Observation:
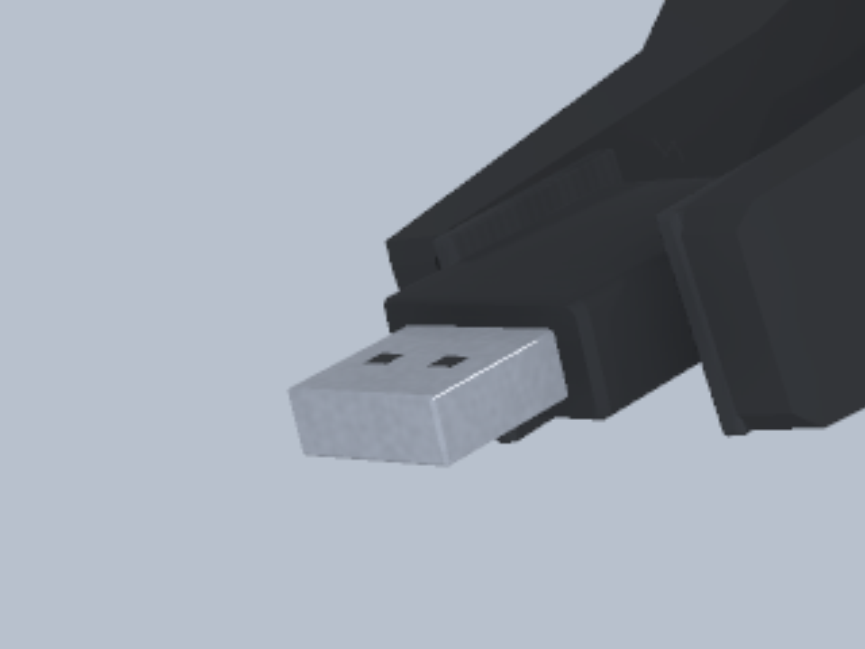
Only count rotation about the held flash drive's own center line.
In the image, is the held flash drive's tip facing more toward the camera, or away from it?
toward

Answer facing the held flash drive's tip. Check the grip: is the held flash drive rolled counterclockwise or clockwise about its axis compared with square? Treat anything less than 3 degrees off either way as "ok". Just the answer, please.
clockwise
